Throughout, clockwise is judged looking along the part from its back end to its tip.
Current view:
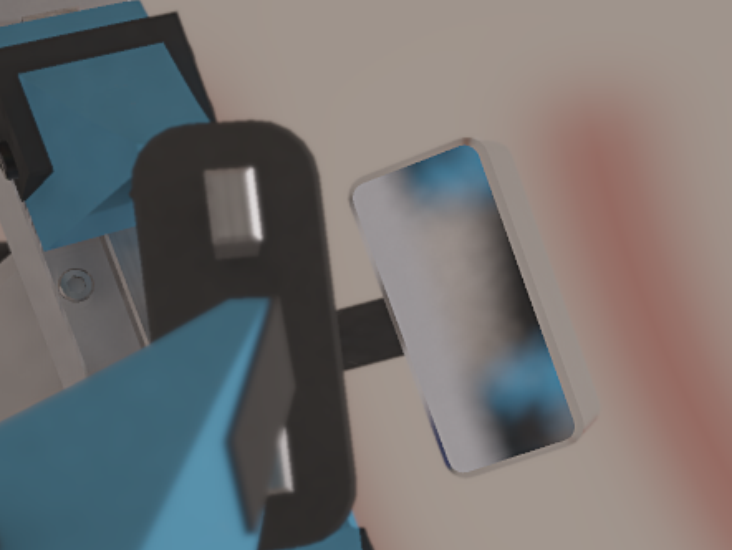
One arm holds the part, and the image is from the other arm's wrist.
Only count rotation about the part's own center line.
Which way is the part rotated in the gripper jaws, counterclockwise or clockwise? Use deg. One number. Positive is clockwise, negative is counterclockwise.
-13
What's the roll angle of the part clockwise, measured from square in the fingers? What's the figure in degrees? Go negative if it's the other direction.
-13
